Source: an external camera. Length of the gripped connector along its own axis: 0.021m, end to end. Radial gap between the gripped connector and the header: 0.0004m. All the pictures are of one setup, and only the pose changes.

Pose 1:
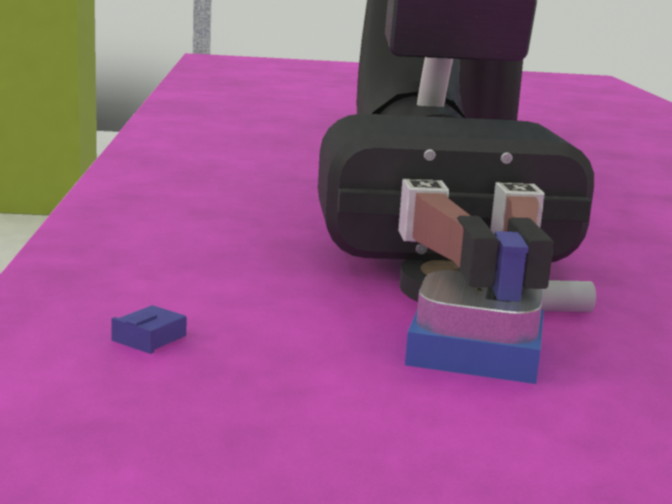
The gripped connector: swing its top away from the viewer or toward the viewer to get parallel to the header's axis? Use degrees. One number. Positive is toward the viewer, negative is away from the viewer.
0.0
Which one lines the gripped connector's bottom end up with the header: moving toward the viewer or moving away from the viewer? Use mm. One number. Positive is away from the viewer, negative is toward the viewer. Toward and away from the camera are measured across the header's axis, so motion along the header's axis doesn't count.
0
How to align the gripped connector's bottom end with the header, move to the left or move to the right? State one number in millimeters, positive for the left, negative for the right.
2
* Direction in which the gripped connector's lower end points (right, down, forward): [-0.06, 0.95, 0.30]

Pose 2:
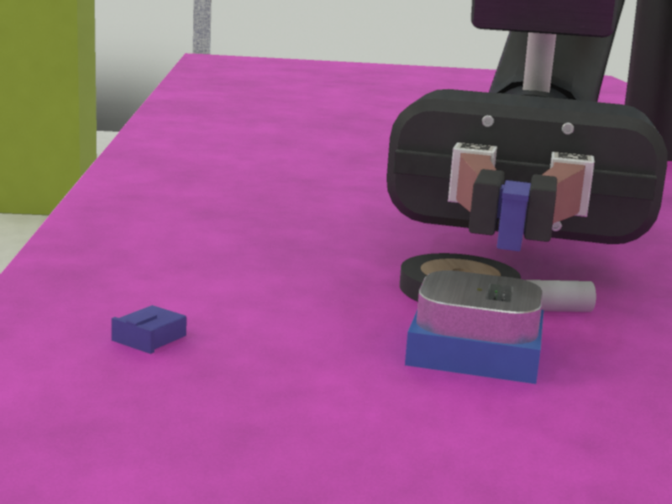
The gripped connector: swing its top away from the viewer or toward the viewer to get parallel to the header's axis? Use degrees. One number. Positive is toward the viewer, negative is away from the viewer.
-0.6
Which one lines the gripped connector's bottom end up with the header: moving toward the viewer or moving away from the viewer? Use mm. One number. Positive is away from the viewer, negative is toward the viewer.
1
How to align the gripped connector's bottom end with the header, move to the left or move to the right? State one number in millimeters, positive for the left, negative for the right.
2
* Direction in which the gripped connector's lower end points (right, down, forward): [-0.07, 0.95, 0.31]

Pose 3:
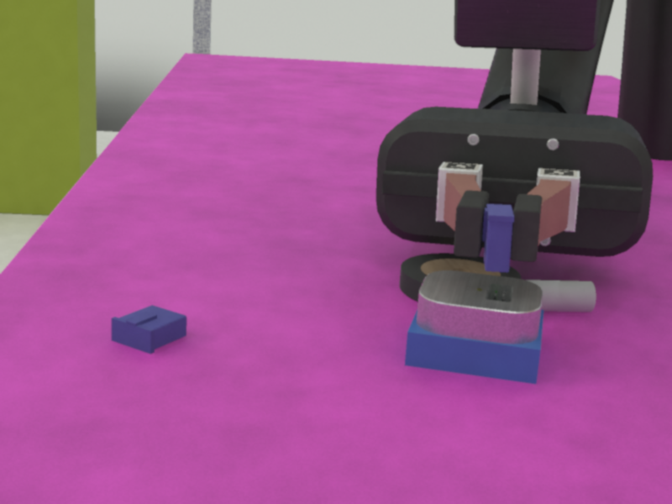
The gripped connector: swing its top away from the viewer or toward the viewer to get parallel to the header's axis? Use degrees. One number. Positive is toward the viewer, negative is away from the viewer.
2.2
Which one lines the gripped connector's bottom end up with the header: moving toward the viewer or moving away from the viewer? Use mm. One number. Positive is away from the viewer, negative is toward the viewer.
1
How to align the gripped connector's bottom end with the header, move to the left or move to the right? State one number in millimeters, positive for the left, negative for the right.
-2
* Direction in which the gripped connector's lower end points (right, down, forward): [-0.03, 0.97, 0.26]

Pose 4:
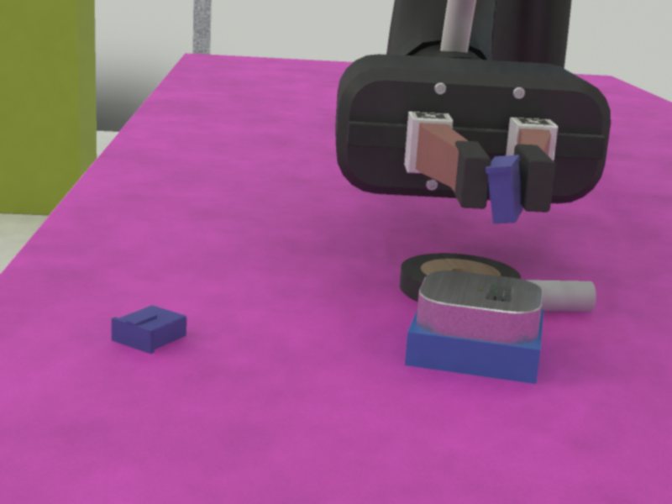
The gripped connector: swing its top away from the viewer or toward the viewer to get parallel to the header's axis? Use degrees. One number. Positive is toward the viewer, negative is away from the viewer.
0.0
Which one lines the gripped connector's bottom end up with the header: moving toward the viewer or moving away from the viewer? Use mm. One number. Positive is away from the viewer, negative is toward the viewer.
-3
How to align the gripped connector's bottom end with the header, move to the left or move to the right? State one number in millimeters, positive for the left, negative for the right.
0
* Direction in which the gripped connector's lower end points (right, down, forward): [0.14, 0.96, 0.26]

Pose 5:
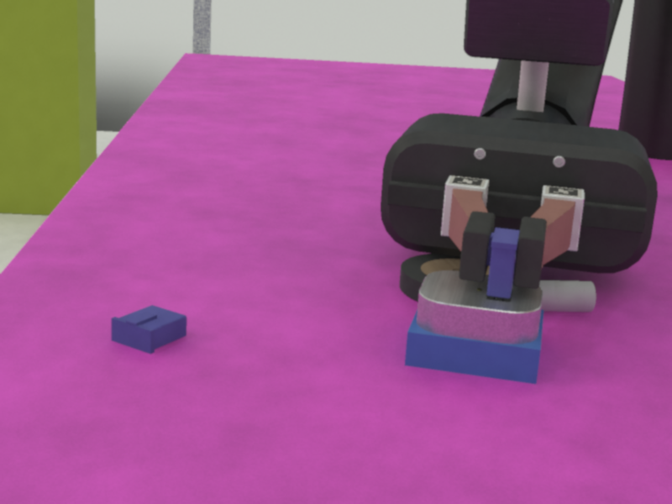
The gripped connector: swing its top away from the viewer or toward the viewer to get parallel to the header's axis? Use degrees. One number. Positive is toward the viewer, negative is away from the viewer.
0.0
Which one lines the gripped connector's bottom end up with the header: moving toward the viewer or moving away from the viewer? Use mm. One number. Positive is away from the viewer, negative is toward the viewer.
0
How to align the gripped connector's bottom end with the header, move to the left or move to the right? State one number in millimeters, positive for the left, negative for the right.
0
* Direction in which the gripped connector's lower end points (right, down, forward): [-0.06, 0.95, 0.30]
